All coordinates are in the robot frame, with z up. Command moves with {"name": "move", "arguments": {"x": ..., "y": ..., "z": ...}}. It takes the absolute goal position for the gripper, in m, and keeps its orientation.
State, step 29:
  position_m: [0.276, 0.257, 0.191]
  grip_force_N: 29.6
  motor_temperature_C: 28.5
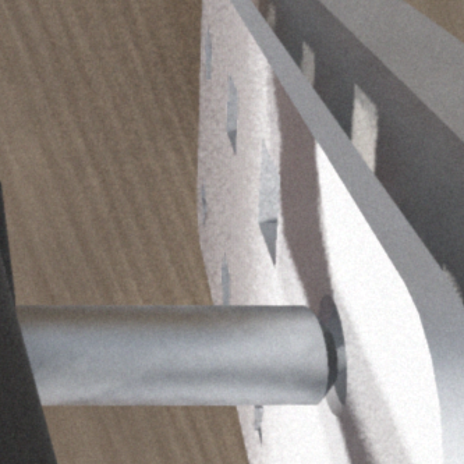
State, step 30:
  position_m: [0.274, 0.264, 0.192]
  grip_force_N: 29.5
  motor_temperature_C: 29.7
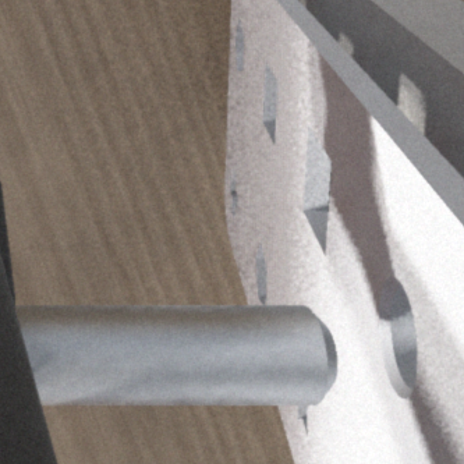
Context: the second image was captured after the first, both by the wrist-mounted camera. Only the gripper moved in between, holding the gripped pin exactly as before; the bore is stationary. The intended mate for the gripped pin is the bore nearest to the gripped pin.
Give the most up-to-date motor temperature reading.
29.7 C

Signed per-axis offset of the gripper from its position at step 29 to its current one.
[-0.002, 0.007, 0.001]

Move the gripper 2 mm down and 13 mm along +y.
{"name": "move", "arguments": {"x": 0.274, "y": 0.277, "z": 0.190}}
